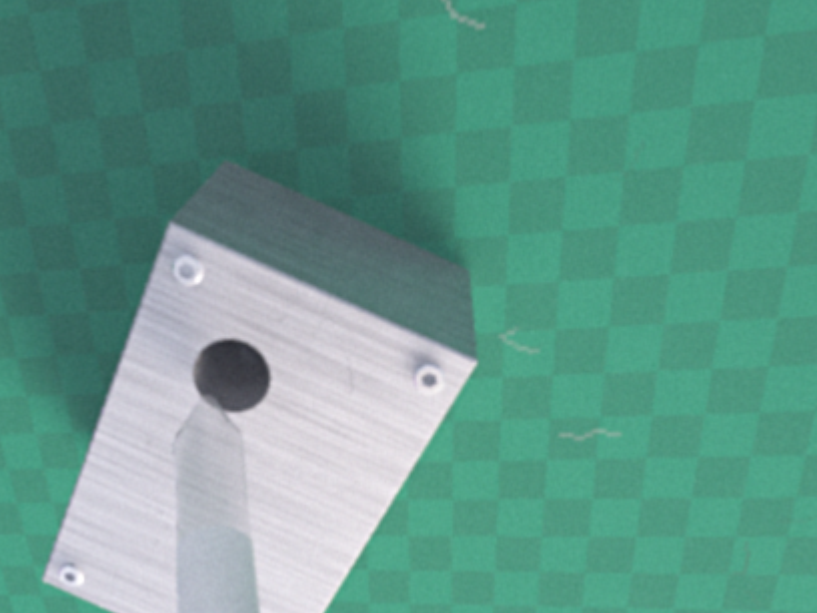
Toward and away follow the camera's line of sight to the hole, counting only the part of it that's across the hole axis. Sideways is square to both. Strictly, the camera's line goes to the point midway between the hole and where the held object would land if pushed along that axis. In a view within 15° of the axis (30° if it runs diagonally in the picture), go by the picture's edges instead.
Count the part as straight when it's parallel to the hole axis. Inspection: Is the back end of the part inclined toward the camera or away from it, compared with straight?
The back end is inclined 10.6° away from the camera.
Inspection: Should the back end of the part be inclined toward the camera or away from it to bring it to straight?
The back end should be inclined 10.6° toward the camera.
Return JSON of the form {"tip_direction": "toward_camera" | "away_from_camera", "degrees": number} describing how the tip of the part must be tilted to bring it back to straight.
{"tip_direction": "away_from_camera", "degrees": 10.6}
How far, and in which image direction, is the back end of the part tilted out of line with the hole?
19.0° to the right
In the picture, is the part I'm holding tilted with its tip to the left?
Yes
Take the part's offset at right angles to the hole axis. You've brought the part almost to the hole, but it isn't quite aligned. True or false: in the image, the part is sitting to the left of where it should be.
True
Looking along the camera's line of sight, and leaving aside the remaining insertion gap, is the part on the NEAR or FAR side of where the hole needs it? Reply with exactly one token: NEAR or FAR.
FAR
